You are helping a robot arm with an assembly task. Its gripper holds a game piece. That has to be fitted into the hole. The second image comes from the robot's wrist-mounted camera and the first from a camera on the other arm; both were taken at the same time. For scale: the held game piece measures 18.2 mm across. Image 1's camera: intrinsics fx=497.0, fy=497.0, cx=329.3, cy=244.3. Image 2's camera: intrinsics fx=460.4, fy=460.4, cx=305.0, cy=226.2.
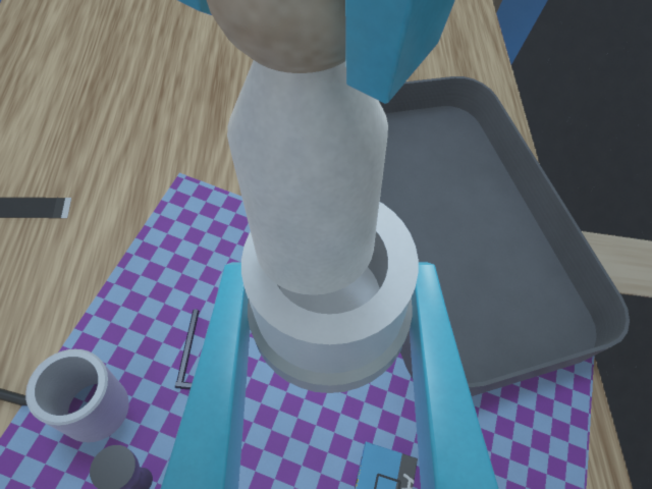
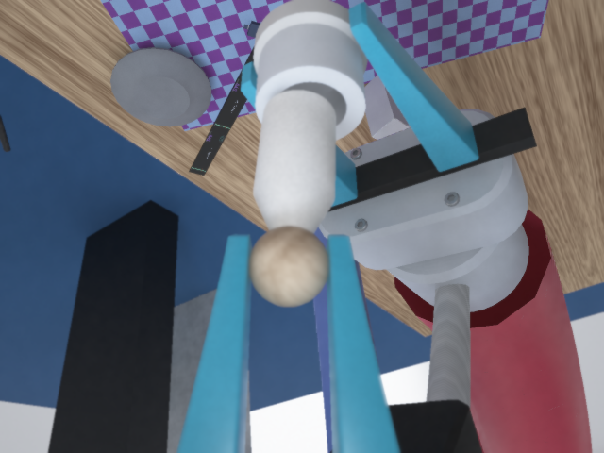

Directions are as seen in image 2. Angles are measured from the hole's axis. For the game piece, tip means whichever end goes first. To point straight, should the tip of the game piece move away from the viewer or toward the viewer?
toward
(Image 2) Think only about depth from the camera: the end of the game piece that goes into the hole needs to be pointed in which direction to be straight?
Toward the camera
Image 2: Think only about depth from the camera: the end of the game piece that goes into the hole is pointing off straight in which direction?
Away from the camera
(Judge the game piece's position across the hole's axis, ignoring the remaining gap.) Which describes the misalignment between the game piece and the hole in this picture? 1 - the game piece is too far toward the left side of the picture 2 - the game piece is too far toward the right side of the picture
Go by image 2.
1
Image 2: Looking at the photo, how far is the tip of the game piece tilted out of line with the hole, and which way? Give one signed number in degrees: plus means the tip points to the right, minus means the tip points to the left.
2°
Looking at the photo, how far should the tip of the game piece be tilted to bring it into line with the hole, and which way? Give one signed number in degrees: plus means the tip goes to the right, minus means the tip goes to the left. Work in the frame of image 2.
-2°
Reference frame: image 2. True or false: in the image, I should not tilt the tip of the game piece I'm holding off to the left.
False
